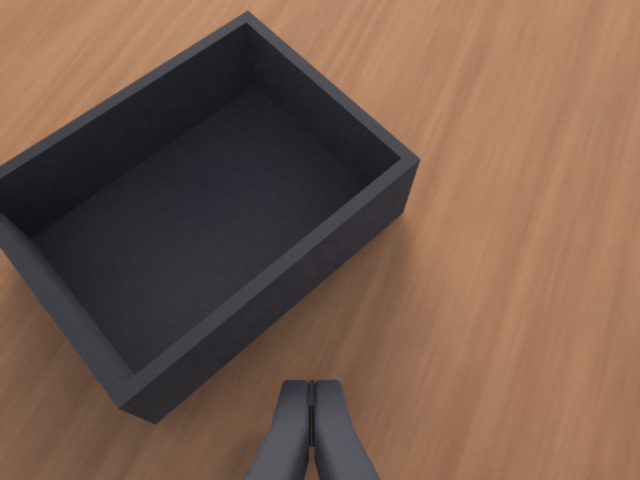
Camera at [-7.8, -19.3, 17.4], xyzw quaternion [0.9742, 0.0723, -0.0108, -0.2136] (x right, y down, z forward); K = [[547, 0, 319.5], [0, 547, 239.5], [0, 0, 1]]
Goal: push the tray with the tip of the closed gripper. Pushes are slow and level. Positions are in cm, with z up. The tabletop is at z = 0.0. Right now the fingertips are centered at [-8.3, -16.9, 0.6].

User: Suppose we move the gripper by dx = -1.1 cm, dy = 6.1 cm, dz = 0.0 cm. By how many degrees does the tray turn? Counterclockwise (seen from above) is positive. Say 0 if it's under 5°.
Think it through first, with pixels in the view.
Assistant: The push goes from [311, 399] to [306, 215].
In the view, it goes mostly up.
The center of mass is at [207, 210]. Projected to the push's height, it's at [210, 218].
The push's line passes right of the center of mass.
Pushing up, right of the center of mass, turns it counterclockwise.
Answer: 25

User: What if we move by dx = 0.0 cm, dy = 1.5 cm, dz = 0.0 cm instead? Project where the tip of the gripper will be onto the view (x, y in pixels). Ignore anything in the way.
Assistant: [318, 351]

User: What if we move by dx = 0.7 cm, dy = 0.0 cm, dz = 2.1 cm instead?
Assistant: [338, 391]

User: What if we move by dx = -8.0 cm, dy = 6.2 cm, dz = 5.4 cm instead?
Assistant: [45, 81]

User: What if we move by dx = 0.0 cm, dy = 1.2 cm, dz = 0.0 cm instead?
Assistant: [317, 360]
